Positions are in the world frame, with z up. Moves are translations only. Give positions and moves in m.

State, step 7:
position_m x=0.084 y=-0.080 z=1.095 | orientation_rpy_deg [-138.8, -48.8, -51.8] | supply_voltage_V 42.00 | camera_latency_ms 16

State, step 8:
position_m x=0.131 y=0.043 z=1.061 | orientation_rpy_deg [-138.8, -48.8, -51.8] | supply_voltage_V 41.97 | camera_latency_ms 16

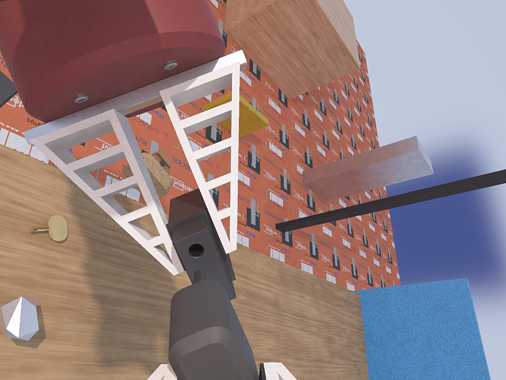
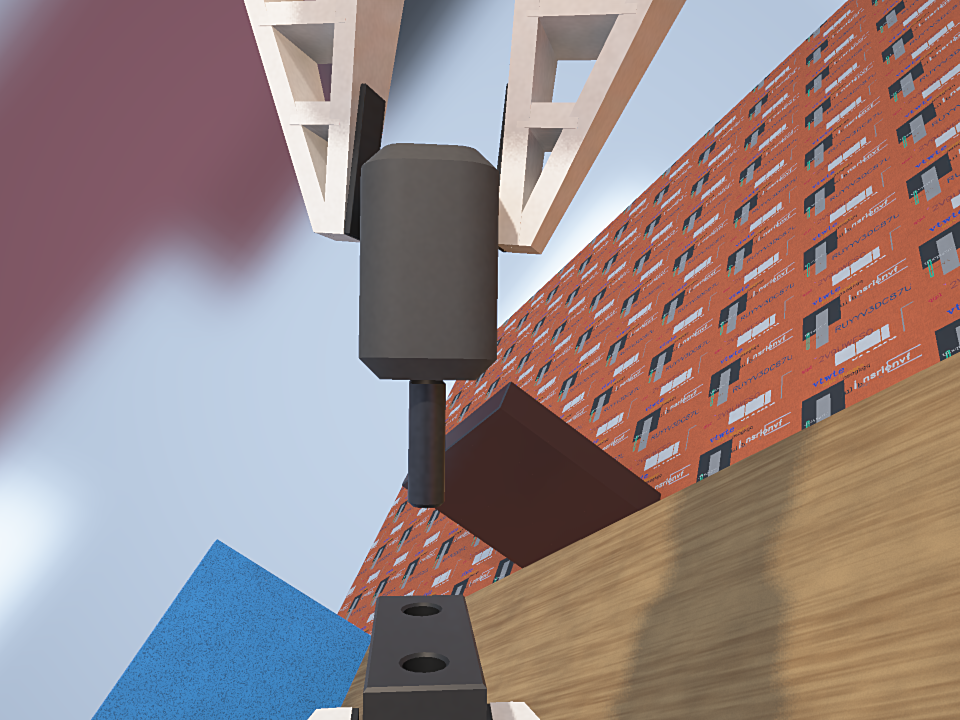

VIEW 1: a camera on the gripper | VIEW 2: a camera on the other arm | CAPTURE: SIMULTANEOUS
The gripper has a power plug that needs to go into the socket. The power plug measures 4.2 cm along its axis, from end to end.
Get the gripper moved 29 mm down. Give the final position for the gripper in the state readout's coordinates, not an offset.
x=0.131 y=0.043 z=1.032

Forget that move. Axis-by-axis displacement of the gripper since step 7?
x=0.047 y=0.123 z=-0.034

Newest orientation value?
[-138.8, -48.8, -51.8]
